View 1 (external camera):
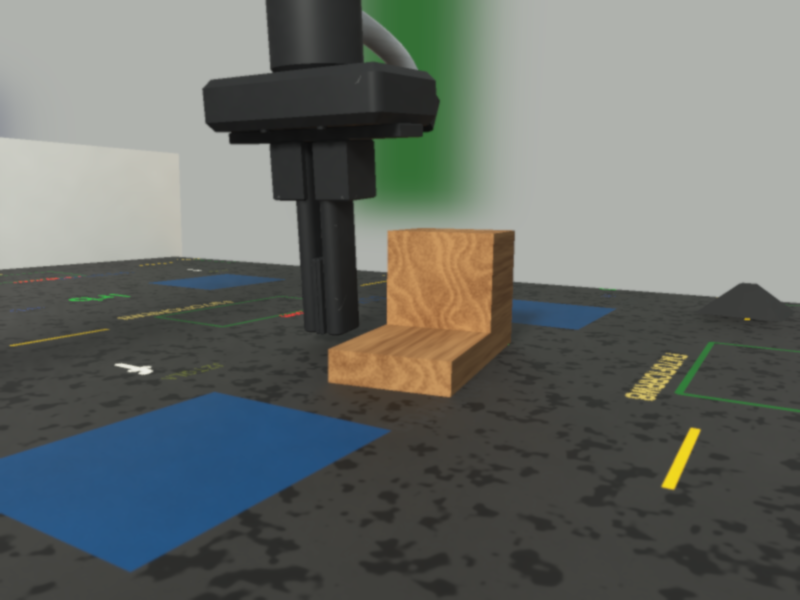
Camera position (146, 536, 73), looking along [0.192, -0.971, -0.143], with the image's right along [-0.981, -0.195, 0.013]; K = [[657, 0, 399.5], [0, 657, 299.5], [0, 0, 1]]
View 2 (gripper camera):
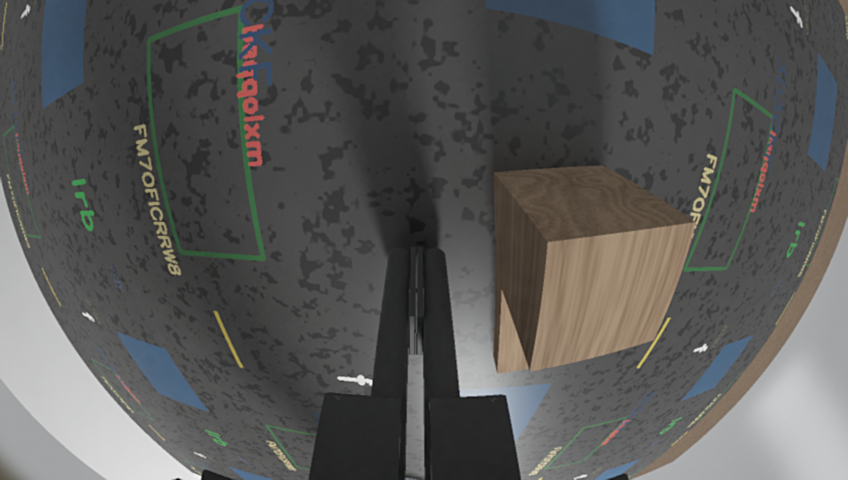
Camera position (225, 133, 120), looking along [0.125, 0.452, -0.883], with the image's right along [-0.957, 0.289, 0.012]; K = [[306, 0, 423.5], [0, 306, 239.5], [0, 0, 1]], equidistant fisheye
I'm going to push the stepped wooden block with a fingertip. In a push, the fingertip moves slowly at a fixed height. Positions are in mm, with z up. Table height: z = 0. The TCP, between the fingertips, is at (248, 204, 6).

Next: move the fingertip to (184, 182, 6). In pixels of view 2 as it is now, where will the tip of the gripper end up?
(551, 183)

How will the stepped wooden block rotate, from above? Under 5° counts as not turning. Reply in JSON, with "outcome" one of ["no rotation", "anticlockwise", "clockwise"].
{"outcome": "clockwise"}

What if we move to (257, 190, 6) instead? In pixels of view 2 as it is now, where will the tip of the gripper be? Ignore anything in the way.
(387, 247)
